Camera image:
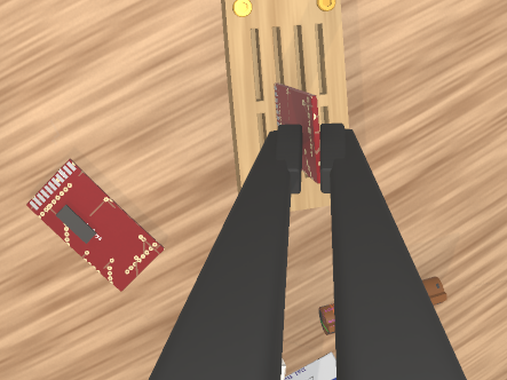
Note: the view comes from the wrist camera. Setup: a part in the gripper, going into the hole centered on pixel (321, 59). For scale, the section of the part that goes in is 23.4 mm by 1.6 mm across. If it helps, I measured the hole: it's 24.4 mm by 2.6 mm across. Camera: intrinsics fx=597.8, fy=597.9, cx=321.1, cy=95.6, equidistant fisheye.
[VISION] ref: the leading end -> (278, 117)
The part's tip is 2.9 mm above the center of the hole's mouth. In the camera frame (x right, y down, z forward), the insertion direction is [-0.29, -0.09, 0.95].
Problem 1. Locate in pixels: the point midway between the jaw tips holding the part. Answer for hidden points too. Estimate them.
(311, 134)

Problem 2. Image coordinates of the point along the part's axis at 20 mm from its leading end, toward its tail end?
(293, 126)

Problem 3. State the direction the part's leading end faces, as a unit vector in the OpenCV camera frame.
[-0.28, -0.09, 0.95]

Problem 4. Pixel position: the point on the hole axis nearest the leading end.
(323, 59)

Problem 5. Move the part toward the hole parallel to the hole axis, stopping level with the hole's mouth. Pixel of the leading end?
(277, 116)

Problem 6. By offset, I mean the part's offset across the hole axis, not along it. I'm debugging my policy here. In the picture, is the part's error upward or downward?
Downward

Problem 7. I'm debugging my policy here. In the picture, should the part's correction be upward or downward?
Upward

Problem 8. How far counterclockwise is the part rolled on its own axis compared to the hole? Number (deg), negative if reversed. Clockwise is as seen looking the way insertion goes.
0

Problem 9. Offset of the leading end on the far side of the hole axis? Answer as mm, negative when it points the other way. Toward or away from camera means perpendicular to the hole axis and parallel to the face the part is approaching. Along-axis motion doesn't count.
-8.8

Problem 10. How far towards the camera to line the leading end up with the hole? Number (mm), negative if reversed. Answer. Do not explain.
-8.8
